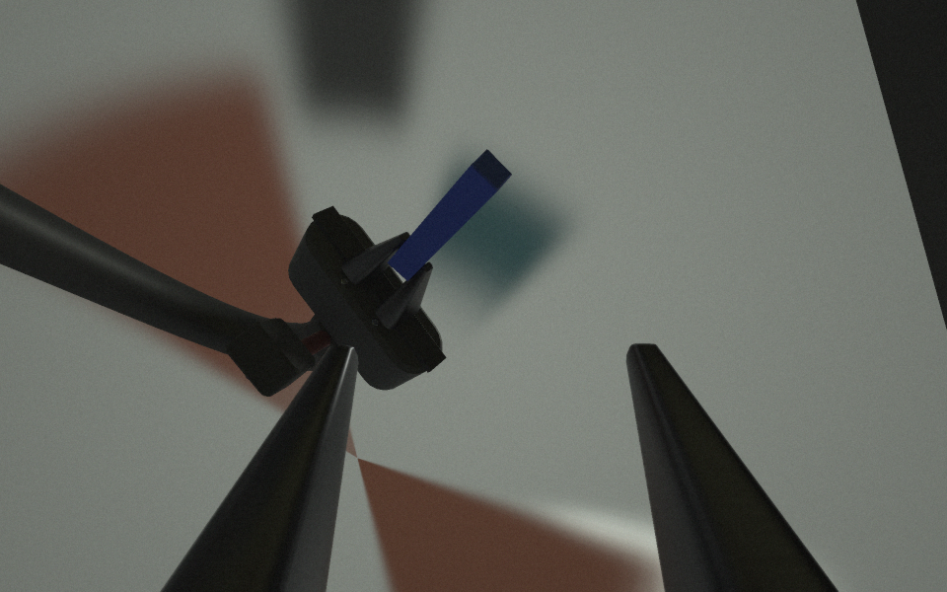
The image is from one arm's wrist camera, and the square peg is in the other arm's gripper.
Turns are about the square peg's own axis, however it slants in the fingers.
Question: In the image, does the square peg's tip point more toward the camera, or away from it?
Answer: Toward

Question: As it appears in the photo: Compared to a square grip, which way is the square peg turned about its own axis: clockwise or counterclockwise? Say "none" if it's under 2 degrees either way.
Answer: Counterclockwise

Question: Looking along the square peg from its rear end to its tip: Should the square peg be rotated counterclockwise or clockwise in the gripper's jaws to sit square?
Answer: Counterclockwise
